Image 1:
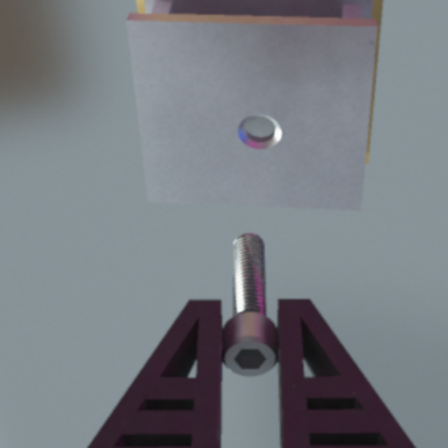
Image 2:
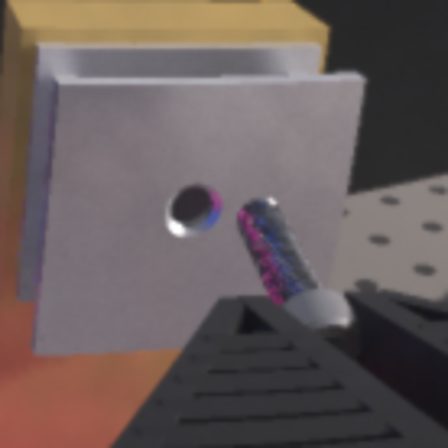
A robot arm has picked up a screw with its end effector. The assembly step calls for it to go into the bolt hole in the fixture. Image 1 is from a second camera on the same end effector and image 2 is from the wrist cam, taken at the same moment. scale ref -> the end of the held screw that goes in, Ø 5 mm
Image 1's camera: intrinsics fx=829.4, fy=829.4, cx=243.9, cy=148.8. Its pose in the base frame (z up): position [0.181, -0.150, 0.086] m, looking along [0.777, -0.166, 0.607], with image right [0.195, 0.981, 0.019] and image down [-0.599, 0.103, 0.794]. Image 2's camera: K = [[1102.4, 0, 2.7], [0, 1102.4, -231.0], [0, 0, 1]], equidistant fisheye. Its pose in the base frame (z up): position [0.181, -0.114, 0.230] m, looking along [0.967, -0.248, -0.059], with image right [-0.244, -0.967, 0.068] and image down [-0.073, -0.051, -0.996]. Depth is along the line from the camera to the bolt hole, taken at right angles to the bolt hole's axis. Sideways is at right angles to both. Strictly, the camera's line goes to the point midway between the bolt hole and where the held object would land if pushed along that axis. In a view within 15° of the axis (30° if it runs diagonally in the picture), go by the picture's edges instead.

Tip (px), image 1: (249, 244)
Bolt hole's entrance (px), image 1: (259, 132)
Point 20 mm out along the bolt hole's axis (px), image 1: (249, 209)
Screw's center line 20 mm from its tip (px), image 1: (249, 335)
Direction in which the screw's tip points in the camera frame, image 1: [0.00, -0.53, 0.84]
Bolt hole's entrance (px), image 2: (193, 210)
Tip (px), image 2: (257, 216)
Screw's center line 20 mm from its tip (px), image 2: (310, 325)
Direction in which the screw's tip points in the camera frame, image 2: [-0.04, -0.15, 0.99]
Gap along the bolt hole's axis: 18.8 mm
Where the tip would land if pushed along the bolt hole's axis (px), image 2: (204, 149)
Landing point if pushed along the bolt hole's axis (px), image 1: (257, 170)
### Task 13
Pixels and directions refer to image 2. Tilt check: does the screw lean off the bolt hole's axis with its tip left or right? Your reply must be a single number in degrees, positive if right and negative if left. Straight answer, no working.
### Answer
+7
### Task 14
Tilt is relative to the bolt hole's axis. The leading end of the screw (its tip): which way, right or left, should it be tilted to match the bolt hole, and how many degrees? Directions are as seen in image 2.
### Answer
Left, 7°
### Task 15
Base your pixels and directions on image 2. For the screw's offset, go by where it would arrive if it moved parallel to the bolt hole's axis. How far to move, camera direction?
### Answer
6.3 mm away from the camera.
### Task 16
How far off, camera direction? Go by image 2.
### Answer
6.3 mm too close to the camera.
